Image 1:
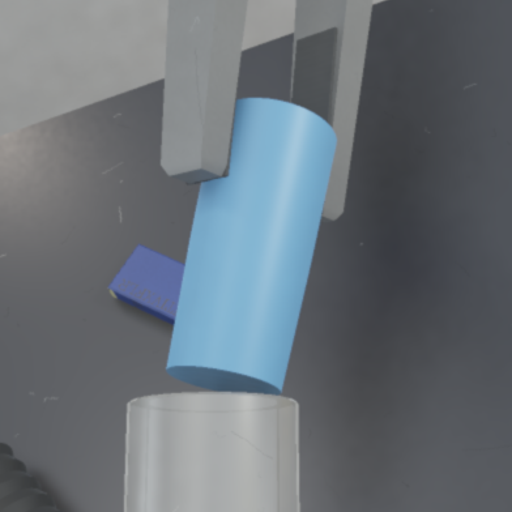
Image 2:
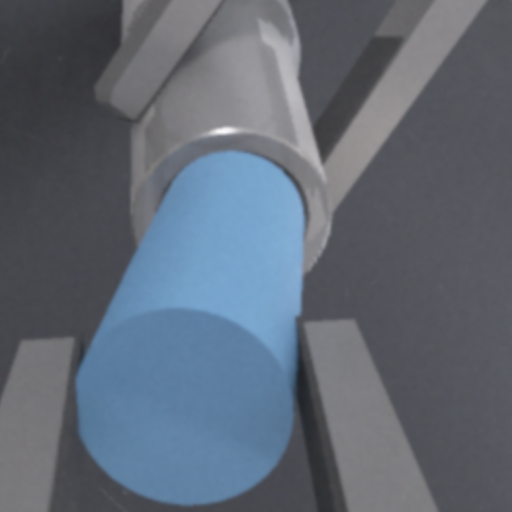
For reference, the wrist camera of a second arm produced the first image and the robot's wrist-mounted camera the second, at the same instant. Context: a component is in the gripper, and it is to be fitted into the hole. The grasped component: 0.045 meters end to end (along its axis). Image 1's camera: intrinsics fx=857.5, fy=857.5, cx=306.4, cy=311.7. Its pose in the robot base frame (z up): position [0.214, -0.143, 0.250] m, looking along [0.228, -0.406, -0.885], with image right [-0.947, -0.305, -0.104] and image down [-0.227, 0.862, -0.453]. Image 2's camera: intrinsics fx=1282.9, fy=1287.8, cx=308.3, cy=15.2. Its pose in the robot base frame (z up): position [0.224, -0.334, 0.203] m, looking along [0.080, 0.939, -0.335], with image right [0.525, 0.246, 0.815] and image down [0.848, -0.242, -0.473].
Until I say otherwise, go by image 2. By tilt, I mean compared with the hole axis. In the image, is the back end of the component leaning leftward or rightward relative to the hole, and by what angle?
Leftward, 9°
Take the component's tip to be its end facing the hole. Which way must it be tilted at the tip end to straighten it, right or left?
left
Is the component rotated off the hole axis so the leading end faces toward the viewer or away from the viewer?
Away
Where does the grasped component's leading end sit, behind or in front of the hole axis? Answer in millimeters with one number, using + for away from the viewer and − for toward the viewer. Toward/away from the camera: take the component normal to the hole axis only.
-2
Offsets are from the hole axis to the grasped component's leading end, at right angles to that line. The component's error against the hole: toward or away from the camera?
Toward
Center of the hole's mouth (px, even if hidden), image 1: (213, 403)
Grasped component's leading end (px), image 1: (223, 382)
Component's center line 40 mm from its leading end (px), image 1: (270, 157)
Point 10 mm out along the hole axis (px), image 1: (214, 341)
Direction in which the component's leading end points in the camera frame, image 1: [-0.17, 0.94, -0.29]
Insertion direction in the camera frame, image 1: [0.02, 0.97, -0.23]
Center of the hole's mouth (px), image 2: (232, 220)
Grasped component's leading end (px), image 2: (233, 217)
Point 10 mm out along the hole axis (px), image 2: (237, 260)
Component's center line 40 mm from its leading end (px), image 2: (190, 382)
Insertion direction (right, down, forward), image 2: [-0.12, -0.35, 0.93]
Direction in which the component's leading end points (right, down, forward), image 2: [0.05, -0.26, 0.96]
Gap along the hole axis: 3 mm
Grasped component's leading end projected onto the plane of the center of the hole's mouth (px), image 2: (231, 205)
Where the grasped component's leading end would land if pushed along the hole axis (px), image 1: (223, 401)
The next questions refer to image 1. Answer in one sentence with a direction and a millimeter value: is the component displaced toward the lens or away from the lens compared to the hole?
It is displaced 2 mm toward the lens.
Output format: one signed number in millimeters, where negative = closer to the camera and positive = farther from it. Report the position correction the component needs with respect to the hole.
2
